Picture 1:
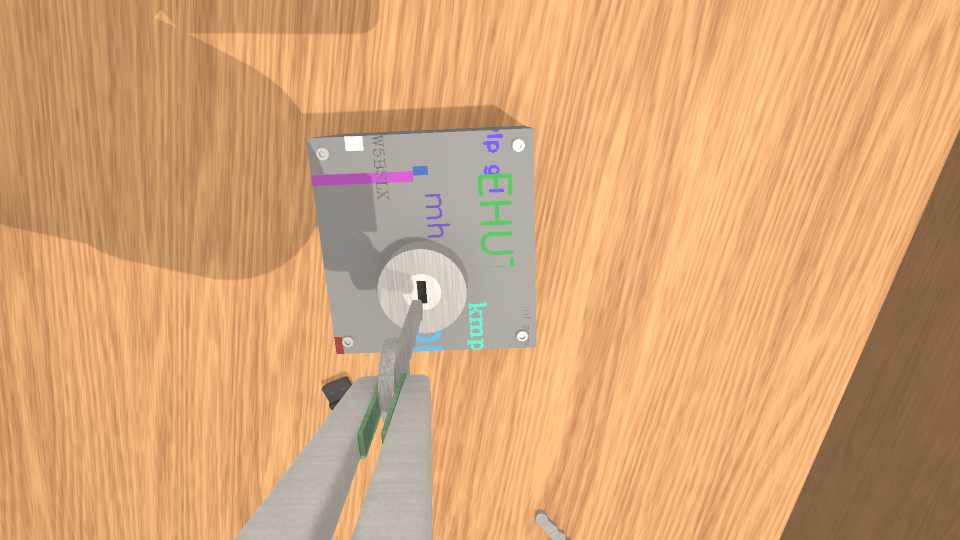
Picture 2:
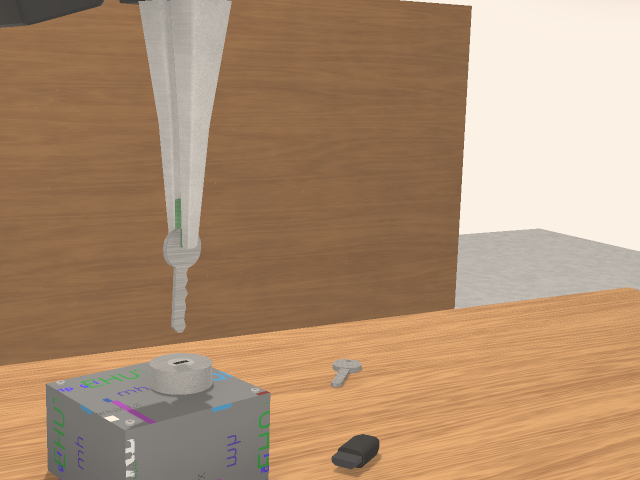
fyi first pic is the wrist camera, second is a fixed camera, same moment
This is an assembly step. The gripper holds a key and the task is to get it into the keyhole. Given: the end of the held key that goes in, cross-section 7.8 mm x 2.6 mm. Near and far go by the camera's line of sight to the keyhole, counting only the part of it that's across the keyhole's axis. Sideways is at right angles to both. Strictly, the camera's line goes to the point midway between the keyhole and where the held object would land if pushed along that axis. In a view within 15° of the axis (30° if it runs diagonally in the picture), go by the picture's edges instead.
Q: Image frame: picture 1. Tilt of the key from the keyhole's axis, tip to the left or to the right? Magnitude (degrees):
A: Left, 1 degree
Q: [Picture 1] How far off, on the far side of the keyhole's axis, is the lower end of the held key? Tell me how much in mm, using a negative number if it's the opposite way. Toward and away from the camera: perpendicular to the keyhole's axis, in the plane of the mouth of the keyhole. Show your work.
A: Picture 1: tip at [418, 307], keyhole at [422, 292]
Picture 2: tip at [178, 332], keyhole at [180, 362]
Let g be the gap along the axis, d the offset away from picture 1's camera, and s the offset to the right in picture 1
s ≈ 0.7 mm
In picture 1 it looks 4.9 mm out along the axis: 0.36 g + 0.93 d = 4.9
In picture 2 it looks 15.4 mm out along the axis: 0.95 g + 0.05 d + 0.3 s = 15.4
Solving: g = 16.0 mm, d = -0.9 mm
Final answer: -0.9
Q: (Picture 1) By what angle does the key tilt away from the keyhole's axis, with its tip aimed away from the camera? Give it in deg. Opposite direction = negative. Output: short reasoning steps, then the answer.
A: If it were straight, the key would be seen about 23° from end-on
It's seen about 25° from end-on
Its back end leans 25 - 23 = 2° further from the camera, so its tip points nearer to the camera
Final answer: -2
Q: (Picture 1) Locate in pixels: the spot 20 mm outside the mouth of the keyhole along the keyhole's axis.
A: [414, 313]
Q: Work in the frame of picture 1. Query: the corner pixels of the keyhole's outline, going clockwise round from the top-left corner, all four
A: [416, 281], [425, 280], [427, 303], [418, 303]
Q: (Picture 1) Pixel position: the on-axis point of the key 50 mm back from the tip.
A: [390, 394]
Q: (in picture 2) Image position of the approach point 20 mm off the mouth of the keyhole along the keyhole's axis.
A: [180, 324]
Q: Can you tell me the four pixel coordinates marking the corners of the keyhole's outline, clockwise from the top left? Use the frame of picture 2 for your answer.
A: [172, 363], [185, 360], [189, 361], [175, 364]
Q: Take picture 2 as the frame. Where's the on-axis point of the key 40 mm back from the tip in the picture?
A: [182, 255]
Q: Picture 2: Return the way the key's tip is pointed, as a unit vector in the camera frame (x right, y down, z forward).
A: [-0.06, 0.99, 0.15]
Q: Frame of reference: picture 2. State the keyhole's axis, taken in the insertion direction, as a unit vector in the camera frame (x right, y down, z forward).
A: [-0.03, 0.98, 0.18]
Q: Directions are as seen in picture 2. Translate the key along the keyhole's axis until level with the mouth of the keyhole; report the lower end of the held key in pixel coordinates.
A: [178, 362]
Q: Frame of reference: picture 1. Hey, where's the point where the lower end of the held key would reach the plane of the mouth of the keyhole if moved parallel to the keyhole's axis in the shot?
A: [424, 290]
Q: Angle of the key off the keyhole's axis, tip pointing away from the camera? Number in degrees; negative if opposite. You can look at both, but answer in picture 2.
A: -1
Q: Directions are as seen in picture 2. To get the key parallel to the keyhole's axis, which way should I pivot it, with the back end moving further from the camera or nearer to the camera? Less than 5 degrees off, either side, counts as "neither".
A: neither
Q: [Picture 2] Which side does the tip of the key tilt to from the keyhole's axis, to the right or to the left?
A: Left
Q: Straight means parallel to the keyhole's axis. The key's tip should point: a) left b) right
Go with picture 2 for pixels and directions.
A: b
